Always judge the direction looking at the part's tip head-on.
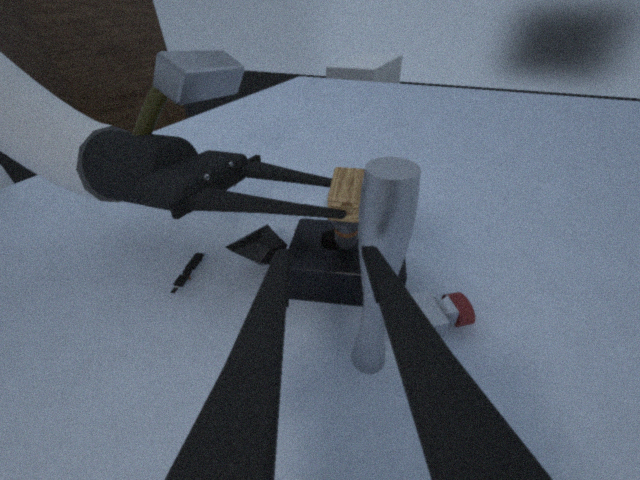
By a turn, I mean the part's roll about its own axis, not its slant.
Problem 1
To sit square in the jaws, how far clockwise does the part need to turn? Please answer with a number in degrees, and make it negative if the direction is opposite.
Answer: -11
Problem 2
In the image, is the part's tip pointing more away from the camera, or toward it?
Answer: away
